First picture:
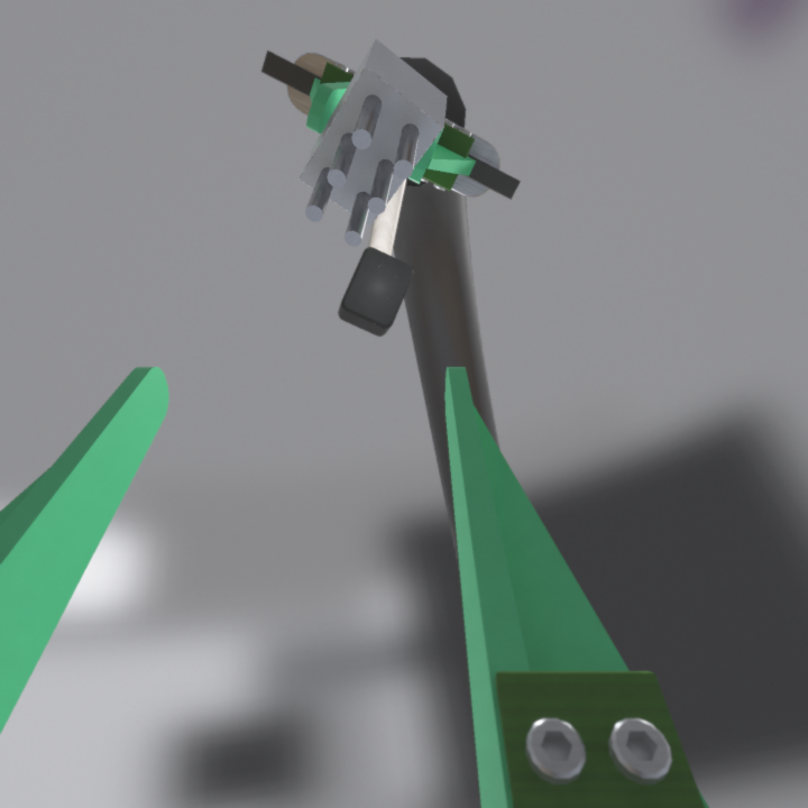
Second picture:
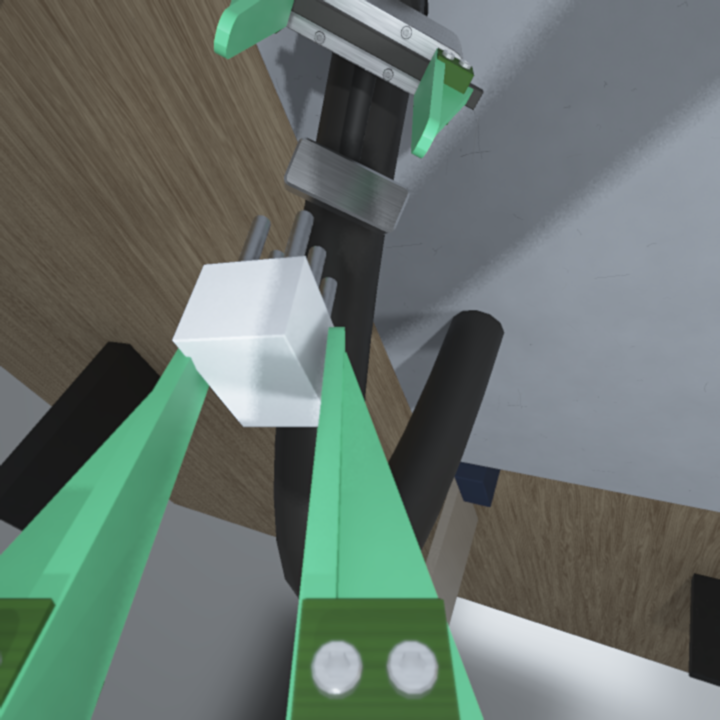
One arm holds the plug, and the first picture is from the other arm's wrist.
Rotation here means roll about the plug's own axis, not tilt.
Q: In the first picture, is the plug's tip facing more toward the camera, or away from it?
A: toward

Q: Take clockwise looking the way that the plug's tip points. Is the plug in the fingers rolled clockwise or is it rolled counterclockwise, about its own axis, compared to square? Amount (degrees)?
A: counterclockwise, 13°
